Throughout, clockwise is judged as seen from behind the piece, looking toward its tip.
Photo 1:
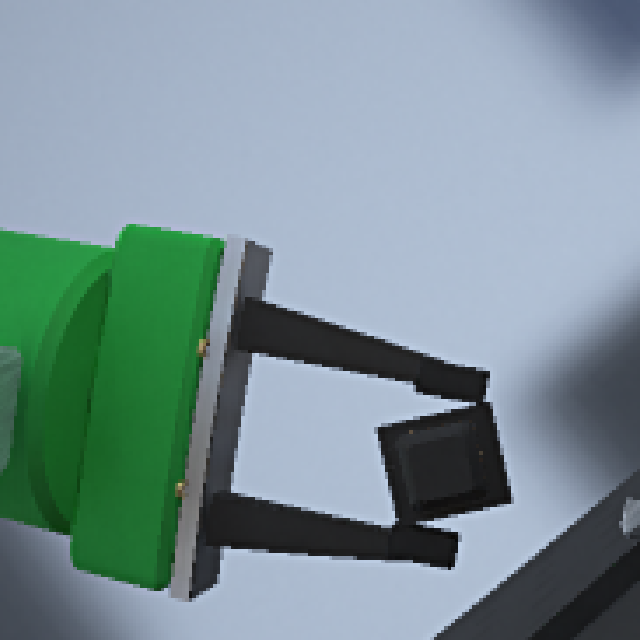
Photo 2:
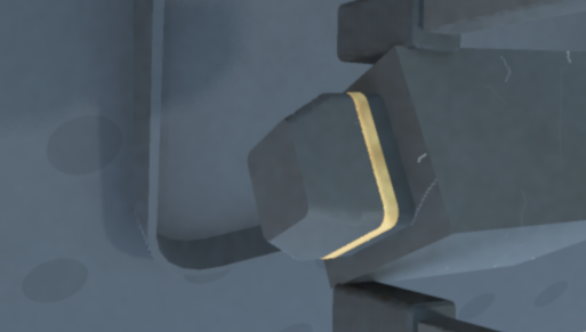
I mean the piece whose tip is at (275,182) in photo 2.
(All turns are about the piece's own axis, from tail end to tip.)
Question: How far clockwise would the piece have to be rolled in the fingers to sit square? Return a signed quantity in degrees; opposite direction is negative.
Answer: -23
